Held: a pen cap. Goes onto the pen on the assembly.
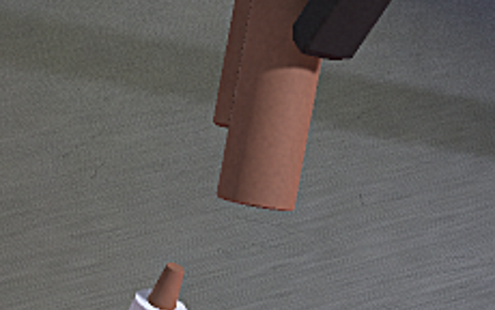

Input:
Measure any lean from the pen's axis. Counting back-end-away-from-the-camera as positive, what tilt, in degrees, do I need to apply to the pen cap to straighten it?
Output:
-14 degrees

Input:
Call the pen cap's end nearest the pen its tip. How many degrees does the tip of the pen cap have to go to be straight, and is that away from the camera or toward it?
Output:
14°, away from the camera

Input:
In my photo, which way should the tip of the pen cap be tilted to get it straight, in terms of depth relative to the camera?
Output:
Away from the camera

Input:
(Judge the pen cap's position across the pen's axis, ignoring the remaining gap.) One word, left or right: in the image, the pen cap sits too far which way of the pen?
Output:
right

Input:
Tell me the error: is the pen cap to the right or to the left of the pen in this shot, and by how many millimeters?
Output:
To the right, 7.2 millimeters

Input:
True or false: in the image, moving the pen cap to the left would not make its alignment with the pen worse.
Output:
True

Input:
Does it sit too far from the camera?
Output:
Yes.

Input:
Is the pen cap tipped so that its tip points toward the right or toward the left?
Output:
Its tip points toward the right.
